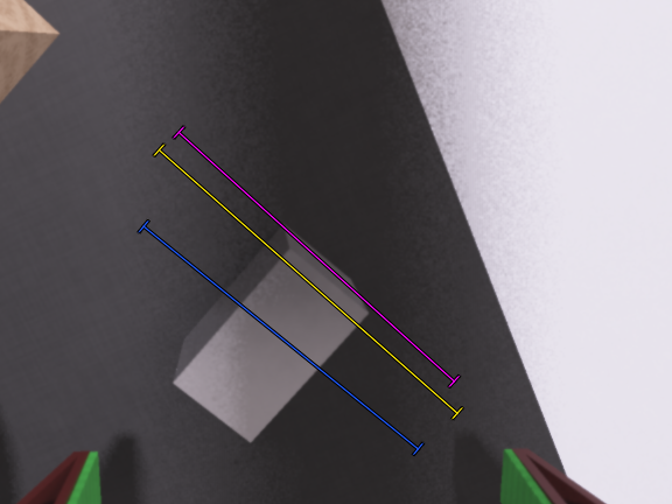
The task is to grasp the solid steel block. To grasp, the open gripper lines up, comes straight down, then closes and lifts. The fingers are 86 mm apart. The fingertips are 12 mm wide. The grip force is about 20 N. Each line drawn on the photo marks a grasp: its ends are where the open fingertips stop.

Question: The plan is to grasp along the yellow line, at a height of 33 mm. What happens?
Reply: The fingers miss it, and close on air.
